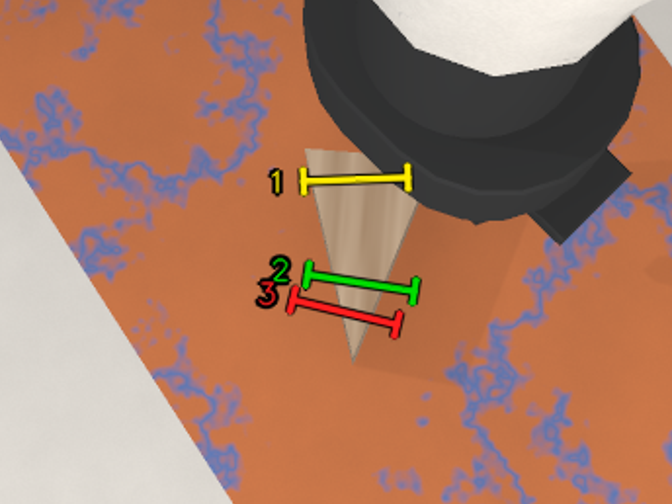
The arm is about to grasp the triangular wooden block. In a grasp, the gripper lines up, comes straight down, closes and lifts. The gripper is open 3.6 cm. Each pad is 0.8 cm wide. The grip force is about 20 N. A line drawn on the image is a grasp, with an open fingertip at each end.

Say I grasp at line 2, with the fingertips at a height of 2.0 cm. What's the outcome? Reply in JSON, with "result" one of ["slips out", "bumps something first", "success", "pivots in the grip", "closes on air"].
{"result": "success"}
